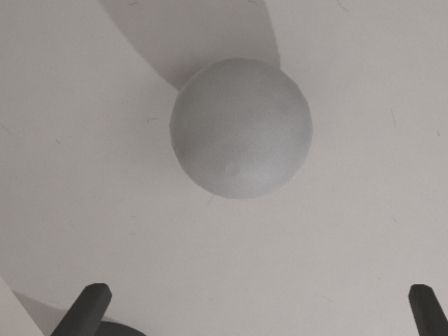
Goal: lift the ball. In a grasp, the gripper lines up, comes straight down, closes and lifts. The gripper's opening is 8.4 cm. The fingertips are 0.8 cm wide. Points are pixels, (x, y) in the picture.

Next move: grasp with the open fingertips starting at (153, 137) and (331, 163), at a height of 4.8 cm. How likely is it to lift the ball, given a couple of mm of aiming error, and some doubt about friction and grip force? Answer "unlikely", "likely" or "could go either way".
could go either way
